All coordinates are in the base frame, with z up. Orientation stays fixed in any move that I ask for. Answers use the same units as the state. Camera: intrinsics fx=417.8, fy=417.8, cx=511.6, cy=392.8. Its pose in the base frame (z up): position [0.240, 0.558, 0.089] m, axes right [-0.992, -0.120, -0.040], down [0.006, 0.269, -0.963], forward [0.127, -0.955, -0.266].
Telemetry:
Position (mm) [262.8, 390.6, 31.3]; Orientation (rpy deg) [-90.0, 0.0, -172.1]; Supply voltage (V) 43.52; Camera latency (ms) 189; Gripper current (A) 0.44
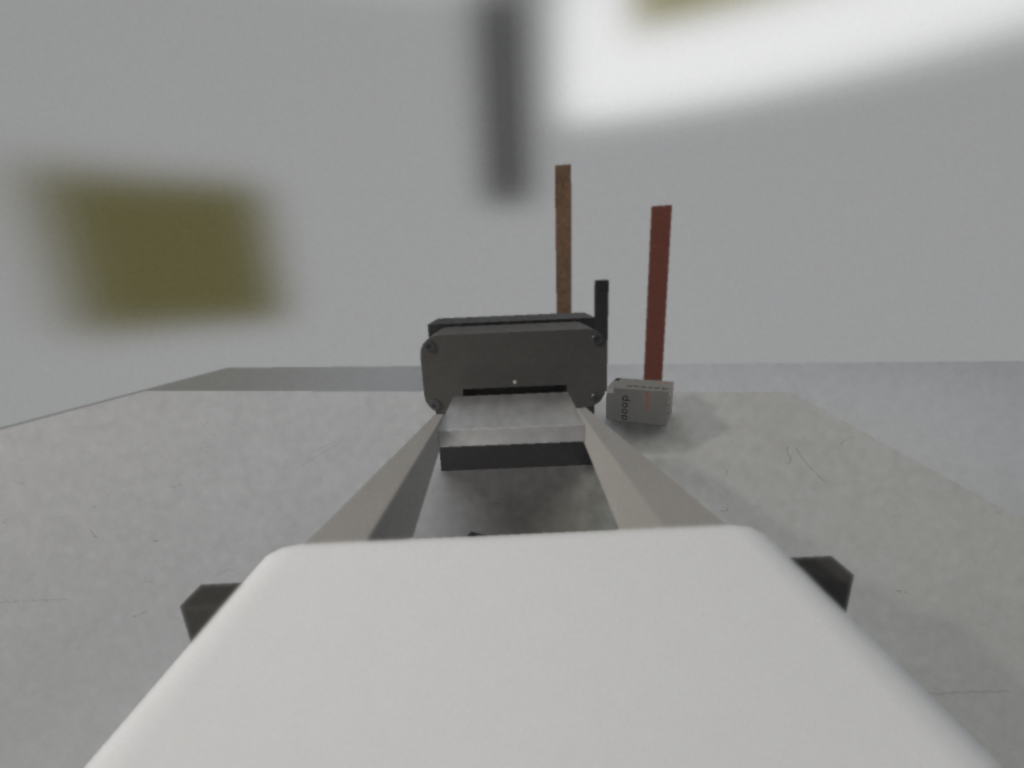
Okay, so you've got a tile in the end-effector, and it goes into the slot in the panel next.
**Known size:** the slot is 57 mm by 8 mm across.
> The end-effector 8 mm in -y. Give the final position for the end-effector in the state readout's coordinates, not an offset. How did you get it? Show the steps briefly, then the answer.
Now at [262.8, 390.6, 31.3]
Move by [0.0, -8.0, 0.0]
x: 262.8 + 0.0 = 262.8
y: 390.6 - 8.0 = 382.6
z: 31.3 + 0.0 = 31.3
Final answer: [262.8, 382.6, 31.3]
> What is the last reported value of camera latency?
189 ms
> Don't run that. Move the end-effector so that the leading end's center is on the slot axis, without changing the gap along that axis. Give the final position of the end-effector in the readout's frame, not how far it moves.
[260.3, 390.3, 28.2]
